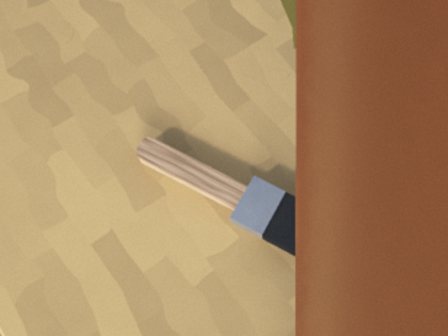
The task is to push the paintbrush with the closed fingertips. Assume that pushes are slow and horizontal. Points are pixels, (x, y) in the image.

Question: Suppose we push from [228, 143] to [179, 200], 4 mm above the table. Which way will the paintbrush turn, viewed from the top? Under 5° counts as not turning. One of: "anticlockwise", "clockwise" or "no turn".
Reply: anticlockwise
